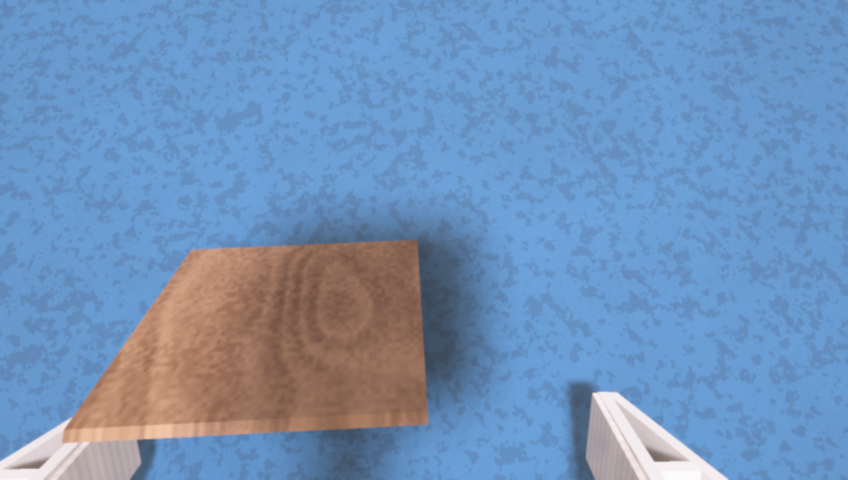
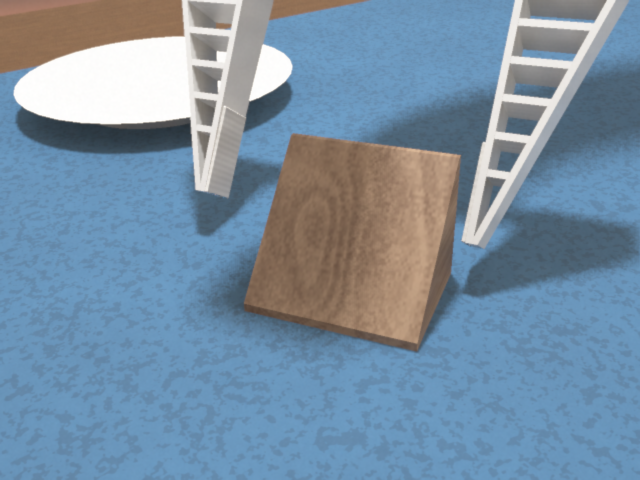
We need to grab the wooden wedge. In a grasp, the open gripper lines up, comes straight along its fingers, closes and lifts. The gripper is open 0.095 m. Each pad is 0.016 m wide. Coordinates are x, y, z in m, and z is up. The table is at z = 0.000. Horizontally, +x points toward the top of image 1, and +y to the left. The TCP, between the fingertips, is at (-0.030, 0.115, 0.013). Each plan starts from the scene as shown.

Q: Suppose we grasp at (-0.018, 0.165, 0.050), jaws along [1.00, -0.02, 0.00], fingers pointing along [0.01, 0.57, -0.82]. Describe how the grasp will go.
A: The fingers miss it, and close on air.

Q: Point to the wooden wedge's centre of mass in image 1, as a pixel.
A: (290, 352)

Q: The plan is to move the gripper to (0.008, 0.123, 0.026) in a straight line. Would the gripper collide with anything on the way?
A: No.
